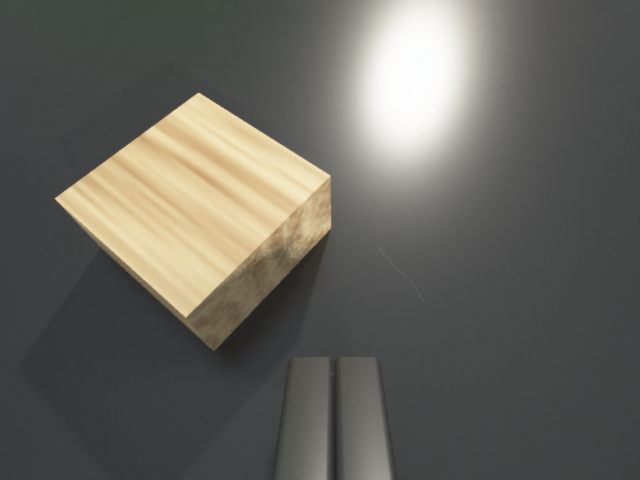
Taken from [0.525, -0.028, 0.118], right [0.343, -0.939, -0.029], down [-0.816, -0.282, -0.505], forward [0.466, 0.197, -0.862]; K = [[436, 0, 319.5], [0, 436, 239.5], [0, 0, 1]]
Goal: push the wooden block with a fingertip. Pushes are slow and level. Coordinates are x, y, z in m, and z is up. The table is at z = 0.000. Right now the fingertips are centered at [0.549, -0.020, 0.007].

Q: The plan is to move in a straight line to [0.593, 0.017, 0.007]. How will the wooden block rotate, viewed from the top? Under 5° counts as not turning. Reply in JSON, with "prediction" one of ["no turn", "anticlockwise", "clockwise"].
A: {"prediction": "anticlockwise"}
